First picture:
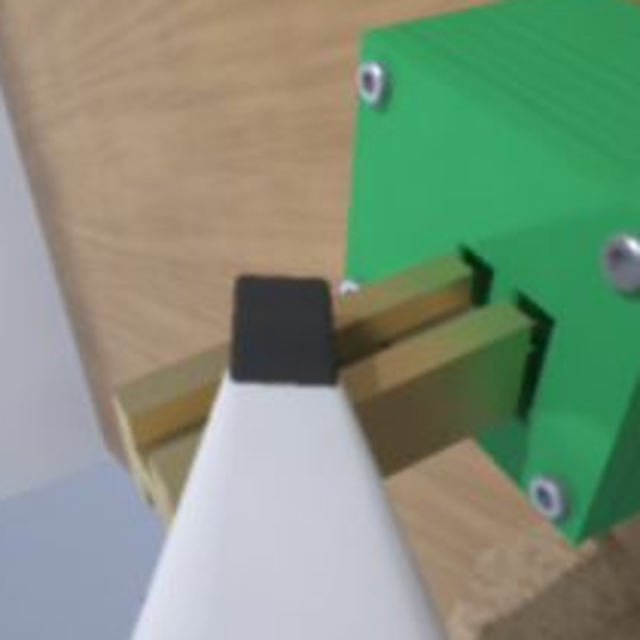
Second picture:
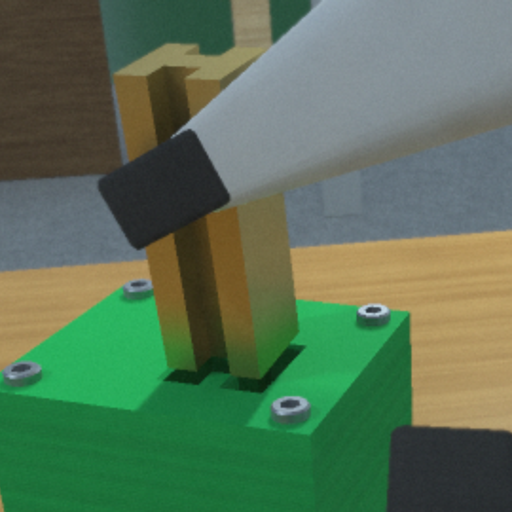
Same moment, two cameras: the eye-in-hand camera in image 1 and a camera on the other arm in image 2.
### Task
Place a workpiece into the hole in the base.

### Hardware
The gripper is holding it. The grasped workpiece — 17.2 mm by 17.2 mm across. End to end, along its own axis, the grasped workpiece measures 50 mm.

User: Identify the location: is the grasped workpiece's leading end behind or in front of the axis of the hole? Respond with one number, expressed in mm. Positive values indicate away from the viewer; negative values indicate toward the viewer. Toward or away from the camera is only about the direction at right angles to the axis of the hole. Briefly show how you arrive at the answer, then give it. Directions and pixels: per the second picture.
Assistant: The second picture: leading end at [235, 349], hole at [233, 362]
The first picture: leading end at [482, 332], hole at [491, 333]
Let g be the gap along the axis, d the offset away from the second picture's camera, and s the offset to the right in the second picture
s ≈ 0.5 mm
In the second picture it looks 2.2 mm out along the axis: 0.91 g + 0.42 d = 2.2
In the first picture it looks -0.7 mm across the axis (down is positive): -0.92 d + 0.39 s = -0.7
Solving: g = 2.0 mm, d = 1.0 mm
So: +1.0

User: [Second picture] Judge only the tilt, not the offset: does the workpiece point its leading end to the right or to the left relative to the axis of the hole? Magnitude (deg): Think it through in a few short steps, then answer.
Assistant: Leading end at [235, 349]
30 mm back along its center line: [210, 185]
If it were straight, that would be at [217, 180]
The difference has a component of 7.5 px to the left
At about 6.28 px/mm, that's 7.5 / 6.28 = 1.2 mm
Its back end leans asin(1.2 / 30) = 2° that way, so its leading end points to the right
So: 2° right

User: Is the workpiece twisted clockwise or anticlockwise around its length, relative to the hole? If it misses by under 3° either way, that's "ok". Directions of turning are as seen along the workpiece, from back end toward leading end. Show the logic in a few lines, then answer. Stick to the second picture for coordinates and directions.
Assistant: Across its leading end, its midline runs from [190, 344] to [280, 354]
Matched to the hole, that would run from [190, 344] to [280, 354]
So it's rolled about 0°
So: ok

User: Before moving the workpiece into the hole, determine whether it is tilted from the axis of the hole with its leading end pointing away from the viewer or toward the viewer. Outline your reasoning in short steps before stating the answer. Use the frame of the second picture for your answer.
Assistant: If it were straight, the workpiece would be seen about 66° from end-on
It's seen about 62° from end-on
Its back end leans 66 - 62 = 4° toward the viewer, so its leading end points away from the viewer
So: Away
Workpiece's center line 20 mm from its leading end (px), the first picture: [358, 387]
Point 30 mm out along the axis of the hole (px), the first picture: [305, 407]
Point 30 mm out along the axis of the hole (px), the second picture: [215, 194]
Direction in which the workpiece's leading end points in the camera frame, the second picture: [0.03, 0.83, 0.56]
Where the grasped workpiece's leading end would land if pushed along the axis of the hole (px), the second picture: [236, 359]
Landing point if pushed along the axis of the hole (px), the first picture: [493, 327]

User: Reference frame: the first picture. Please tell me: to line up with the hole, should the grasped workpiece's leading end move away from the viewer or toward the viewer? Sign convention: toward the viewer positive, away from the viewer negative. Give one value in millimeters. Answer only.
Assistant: -0.9

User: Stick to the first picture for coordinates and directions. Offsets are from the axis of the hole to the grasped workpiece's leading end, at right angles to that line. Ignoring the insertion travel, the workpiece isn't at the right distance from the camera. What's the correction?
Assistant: Move it farther from the camera.

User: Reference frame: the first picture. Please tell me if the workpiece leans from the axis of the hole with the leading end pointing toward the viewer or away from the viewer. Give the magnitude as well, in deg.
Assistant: 4° toward

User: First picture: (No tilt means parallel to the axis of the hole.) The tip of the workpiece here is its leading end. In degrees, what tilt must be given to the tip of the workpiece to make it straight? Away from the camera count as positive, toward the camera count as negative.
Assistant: +4°
